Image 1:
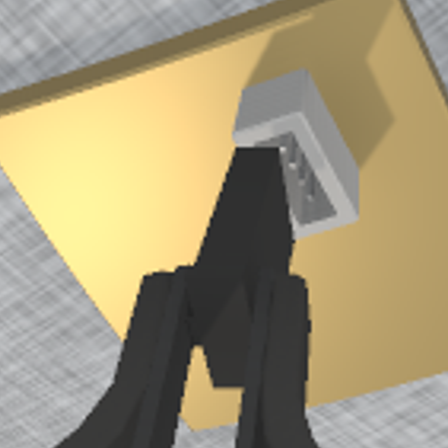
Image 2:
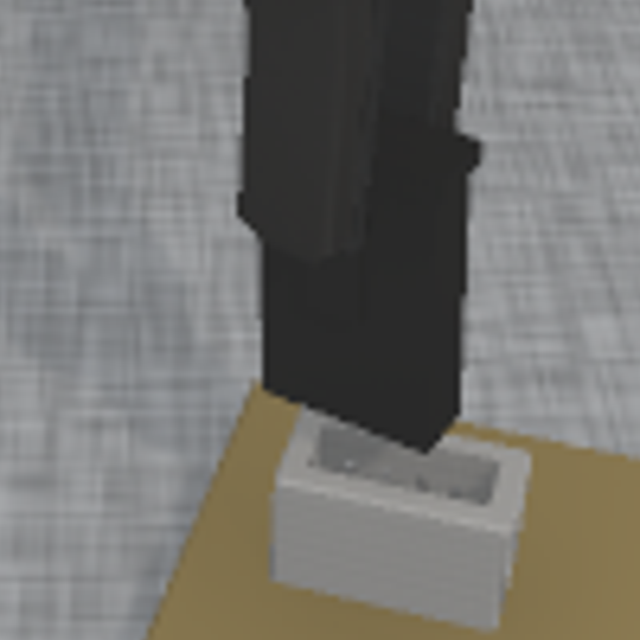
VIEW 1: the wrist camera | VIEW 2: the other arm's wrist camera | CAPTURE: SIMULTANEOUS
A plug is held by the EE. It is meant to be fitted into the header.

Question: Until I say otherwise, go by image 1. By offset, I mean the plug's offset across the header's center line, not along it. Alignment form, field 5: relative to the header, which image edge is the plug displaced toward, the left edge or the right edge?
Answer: Left edge
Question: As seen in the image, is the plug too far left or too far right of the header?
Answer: Too far left
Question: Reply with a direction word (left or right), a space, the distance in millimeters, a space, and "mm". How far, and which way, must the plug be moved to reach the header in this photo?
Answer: right 4 mm
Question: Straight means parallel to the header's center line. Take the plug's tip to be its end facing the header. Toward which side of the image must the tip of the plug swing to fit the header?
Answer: Left
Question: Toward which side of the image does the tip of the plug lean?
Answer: Right
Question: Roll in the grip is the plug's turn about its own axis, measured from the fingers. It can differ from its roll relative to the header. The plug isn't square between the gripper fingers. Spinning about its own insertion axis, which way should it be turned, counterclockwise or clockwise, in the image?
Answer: clockwise
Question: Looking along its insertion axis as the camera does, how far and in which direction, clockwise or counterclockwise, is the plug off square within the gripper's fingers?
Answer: It's 3.7° counterclockwise off square in the fingers.
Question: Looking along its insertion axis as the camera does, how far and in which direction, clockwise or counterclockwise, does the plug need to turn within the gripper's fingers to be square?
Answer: It needs to turn 3.7° clockwise in the fingers.
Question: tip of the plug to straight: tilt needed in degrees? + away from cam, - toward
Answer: -2.0°
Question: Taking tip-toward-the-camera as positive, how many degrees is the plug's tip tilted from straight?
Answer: -2.0 degrees
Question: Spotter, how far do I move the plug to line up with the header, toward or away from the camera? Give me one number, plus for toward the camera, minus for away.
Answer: -2 mm
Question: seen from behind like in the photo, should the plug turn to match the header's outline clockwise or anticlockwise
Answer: anticlockwise
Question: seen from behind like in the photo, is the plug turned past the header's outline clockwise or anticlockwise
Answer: clockwise
